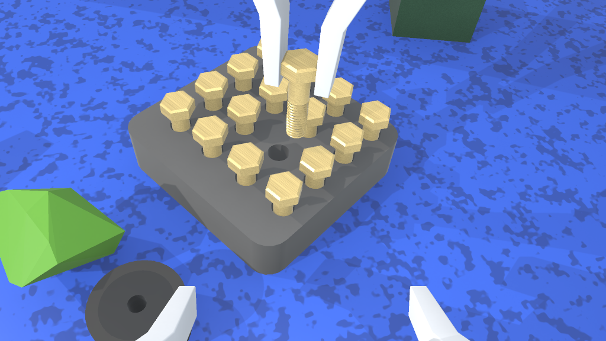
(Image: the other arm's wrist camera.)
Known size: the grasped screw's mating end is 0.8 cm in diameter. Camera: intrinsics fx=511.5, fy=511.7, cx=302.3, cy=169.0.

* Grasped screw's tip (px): (295, 131)
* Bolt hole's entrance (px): (278, 152)
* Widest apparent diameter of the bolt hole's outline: 22 px
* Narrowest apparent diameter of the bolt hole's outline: 16 px
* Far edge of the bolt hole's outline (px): (279, 144)
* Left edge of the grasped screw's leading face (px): (286, 131)
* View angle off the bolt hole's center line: 41°
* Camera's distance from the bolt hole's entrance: 21.6 cm
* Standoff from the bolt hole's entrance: 20.0 mm
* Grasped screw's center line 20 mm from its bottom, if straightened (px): (298, 92)
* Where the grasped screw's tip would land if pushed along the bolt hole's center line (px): (293, 164)
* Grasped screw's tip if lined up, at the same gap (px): (279, 119)
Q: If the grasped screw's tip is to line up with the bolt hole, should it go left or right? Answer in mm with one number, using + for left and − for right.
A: 6.5
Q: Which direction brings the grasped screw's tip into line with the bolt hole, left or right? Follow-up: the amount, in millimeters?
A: Left, 6.5 mm
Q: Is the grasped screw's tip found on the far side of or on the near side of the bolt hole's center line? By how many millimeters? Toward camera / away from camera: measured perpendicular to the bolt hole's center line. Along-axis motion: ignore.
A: Near side, 6.3 mm
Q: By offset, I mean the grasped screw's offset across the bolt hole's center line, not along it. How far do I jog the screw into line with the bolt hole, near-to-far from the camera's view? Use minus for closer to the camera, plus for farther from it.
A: +6.3 mm
